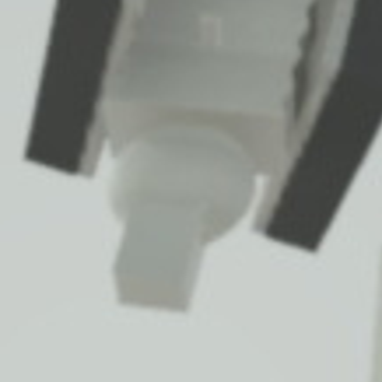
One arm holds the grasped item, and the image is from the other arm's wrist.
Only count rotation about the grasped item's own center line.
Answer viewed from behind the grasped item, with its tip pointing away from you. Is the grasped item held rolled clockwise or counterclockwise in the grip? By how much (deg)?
Clockwise, 18 degrees
